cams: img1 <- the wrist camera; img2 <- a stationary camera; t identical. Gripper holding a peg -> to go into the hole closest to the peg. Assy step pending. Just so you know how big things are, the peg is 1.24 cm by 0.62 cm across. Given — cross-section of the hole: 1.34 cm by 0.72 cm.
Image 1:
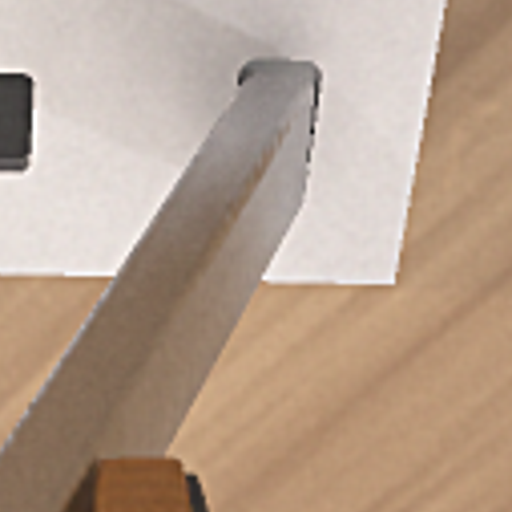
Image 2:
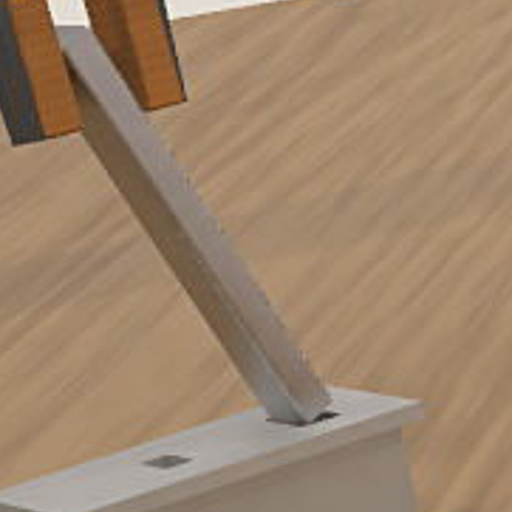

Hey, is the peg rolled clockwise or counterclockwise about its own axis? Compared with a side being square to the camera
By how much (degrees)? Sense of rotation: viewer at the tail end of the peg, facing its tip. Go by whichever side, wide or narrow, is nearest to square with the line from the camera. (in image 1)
24° counterclockwise
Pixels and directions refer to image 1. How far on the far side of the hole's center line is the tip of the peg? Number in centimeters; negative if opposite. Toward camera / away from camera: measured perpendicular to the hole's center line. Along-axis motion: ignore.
0.02
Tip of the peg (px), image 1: (275, 141)
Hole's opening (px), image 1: (272, 132)
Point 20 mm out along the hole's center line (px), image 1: (301, 243)
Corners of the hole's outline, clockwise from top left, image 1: (240, 58), (324, 61), (303, 202), (224, 200)
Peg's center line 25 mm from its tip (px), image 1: (189, 284)
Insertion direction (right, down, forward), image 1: [-0.01, -0.62, 0.79]
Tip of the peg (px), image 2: (301, 408)
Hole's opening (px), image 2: (302, 417)
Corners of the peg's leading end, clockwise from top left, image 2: (266, 417), (294, 392), (336, 399), (307, 424)
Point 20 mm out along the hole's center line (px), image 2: (274, 295)
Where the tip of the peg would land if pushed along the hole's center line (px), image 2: (303, 417)
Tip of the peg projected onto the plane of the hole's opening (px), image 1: (273, 133)
